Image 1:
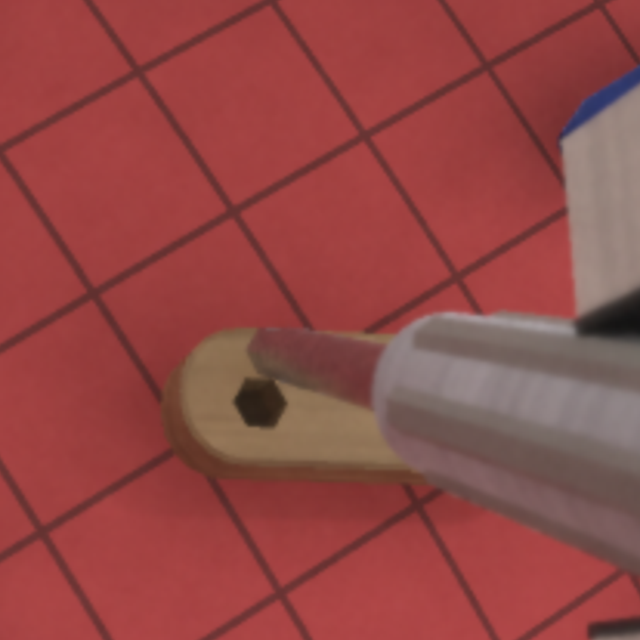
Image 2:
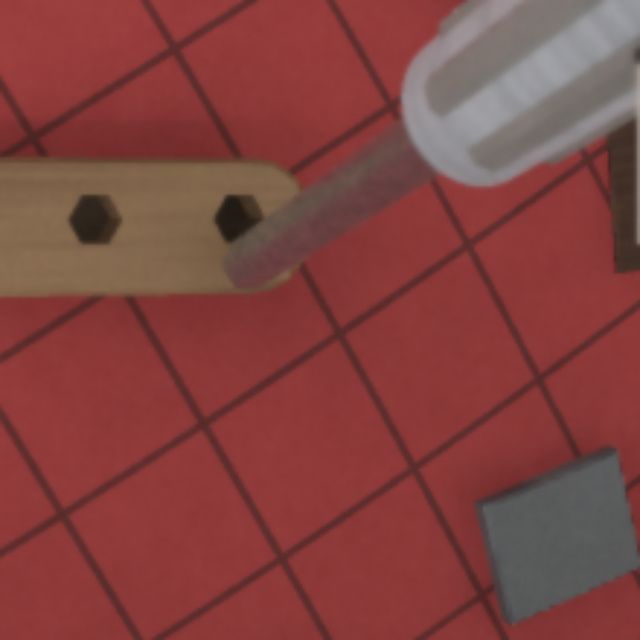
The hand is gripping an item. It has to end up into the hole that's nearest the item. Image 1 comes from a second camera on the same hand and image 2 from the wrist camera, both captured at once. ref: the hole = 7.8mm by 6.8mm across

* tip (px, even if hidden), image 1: [270, 350]
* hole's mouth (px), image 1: [260, 402]
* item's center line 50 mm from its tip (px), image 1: [378, 377]
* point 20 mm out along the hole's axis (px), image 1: [301, 373]
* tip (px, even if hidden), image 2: [244, 265]
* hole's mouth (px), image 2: [239, 219]
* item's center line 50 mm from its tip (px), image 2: [383, 171]
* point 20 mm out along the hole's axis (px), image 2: [283, 224]
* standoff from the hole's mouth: 4.5 mm
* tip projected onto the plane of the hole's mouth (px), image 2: [235, 263]
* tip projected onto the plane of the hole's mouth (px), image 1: [262, 357]

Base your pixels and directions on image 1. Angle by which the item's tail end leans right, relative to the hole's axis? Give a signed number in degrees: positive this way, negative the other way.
-2

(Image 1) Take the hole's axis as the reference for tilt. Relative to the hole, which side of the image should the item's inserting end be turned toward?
Left

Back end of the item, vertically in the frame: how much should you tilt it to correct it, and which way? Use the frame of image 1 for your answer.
15°, up

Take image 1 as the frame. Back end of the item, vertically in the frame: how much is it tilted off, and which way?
15°, down

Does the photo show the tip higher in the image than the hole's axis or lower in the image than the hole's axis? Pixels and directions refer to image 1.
higher

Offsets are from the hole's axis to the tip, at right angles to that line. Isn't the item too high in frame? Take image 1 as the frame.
Yes
